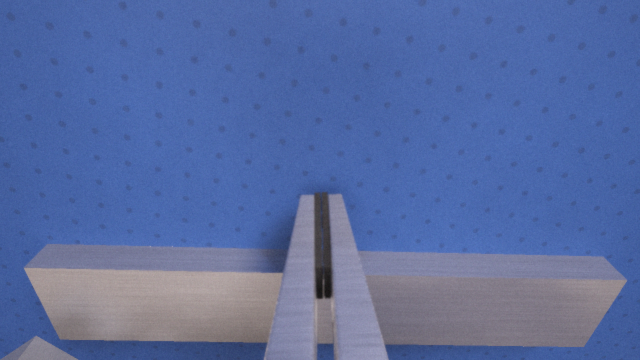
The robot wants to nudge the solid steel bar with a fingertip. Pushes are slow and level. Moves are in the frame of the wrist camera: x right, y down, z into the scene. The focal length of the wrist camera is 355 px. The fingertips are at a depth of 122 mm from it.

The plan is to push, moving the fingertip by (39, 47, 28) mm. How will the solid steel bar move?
It slides, and turns clockwise by about 15° (seen from above).

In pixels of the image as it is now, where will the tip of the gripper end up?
(413, 314)

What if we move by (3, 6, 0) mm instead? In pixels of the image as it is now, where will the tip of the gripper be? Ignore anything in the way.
(330, 227)

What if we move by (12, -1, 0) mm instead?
(355, 206)

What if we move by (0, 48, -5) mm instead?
(321, 355)

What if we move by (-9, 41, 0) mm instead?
(295, 328)
